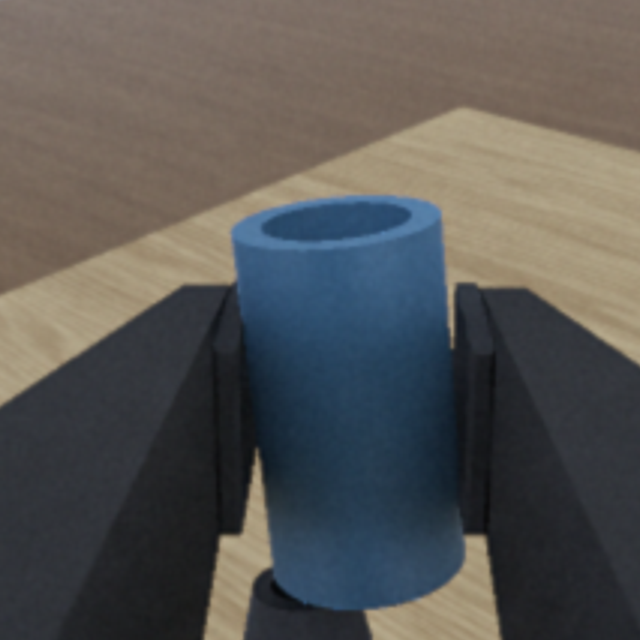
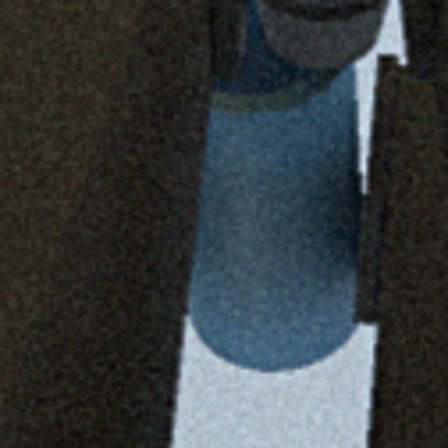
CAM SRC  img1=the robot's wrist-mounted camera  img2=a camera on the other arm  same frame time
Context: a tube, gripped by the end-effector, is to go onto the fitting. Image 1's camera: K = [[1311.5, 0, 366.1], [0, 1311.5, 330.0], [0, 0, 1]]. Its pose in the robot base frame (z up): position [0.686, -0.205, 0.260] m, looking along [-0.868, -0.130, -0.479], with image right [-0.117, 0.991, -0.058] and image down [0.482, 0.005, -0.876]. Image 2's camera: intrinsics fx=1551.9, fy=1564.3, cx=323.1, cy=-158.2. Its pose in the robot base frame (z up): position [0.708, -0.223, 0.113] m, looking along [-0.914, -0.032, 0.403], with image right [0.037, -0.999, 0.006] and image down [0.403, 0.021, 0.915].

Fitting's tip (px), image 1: x=303, y=583
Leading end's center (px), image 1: x=369, y=561
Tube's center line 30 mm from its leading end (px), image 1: x=338, y=246
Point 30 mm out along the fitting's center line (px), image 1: x=284, y=272
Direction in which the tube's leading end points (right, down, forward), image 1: [0.09, 0.94, 0.32]
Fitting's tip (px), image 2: x=323, y=31
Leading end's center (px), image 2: x=253, y=45
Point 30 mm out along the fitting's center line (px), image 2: x=323, y=271
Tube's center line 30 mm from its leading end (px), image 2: x=276, y=281
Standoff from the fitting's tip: 2.1 mm
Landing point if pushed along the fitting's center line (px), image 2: x=252, y=26
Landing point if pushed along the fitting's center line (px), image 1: x=370, y=581
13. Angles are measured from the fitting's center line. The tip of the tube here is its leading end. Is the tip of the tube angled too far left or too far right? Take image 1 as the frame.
Too far right
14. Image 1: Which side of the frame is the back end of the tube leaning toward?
Left
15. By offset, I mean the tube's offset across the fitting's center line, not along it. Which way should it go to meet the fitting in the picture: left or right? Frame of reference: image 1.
Left
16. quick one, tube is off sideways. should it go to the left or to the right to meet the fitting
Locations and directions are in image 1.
to the left
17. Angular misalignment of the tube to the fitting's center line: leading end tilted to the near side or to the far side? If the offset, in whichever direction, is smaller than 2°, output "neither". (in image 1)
neither
